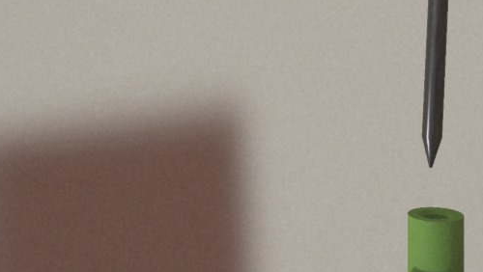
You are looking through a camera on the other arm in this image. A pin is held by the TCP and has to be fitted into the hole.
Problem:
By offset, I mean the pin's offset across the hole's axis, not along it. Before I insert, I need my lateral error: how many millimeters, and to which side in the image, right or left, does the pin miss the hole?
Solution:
1 mm, left

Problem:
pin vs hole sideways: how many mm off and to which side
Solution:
1 mm, left

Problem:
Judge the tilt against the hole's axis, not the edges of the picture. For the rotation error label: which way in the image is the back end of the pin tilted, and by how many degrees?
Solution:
Right, 2.8°

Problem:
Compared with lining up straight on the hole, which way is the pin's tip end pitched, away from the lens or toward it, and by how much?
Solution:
Toward the lens, 2.9°
